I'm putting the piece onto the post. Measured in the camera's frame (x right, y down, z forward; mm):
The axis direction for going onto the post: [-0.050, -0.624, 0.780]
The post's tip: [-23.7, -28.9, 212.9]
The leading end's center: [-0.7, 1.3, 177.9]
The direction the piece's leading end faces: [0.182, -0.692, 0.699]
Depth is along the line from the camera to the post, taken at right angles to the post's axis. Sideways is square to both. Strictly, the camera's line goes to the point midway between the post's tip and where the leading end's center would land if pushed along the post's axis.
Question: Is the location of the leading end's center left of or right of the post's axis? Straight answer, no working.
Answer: right
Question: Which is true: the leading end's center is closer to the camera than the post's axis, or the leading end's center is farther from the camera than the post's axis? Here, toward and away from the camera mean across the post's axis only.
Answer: farther
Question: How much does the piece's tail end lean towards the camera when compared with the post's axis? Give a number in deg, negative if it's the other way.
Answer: -7
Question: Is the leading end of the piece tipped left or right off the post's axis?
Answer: right
